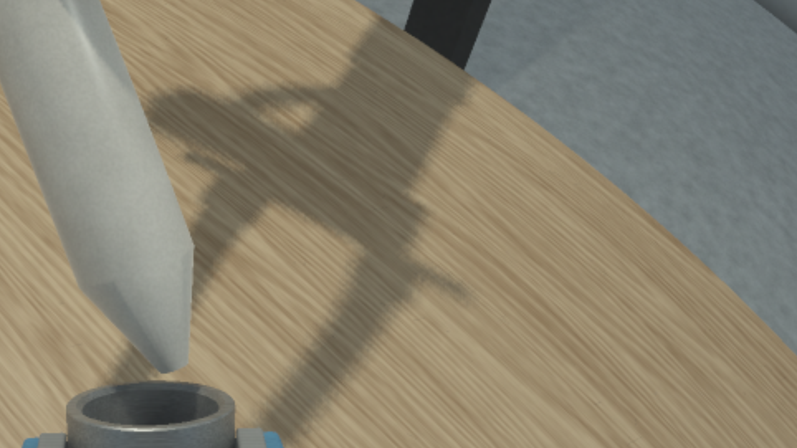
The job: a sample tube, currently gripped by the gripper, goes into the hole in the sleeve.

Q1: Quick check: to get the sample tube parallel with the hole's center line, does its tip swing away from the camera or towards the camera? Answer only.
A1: Away
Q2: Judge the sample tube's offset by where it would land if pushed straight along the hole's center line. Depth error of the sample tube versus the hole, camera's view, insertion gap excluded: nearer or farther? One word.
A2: farther
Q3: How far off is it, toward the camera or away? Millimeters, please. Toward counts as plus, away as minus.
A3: -8 mm
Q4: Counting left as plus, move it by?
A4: 6 mm
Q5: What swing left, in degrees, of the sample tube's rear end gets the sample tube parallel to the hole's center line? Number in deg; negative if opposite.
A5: -19
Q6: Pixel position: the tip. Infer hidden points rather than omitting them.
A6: [174, 368]
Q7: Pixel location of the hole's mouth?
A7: [150, 402]
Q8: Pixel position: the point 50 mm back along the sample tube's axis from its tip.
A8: [97, 163]
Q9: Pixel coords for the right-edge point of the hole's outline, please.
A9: [218, 400]
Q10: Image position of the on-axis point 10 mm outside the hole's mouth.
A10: [149, 358]
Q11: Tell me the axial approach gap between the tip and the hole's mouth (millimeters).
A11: 6 mm
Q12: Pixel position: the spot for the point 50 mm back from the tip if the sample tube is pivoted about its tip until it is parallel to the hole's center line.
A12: [170, 148]
